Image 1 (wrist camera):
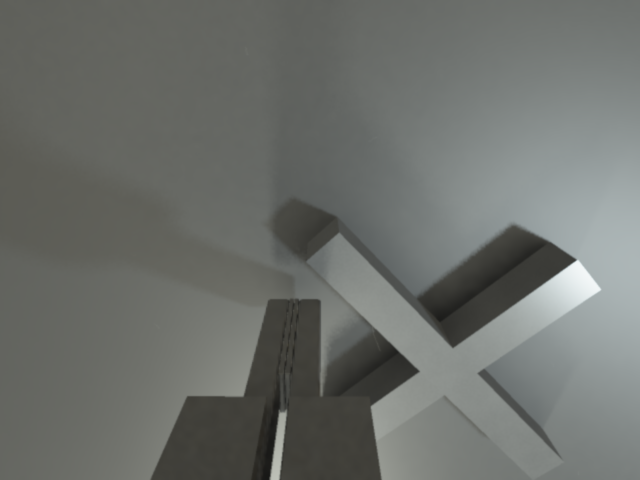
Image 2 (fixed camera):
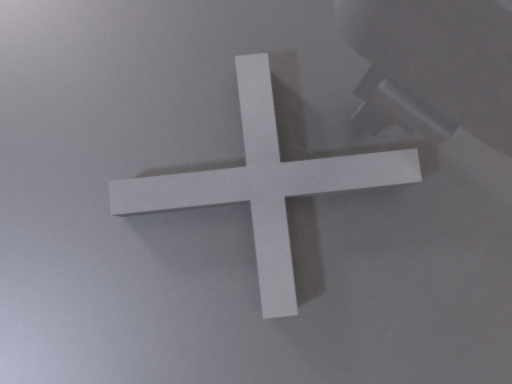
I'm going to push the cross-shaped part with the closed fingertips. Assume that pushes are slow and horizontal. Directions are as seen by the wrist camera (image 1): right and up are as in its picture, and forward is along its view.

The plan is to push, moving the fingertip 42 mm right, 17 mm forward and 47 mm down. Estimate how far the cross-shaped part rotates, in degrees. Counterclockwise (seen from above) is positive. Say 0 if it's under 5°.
26

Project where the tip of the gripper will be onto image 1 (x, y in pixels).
(402, 422)
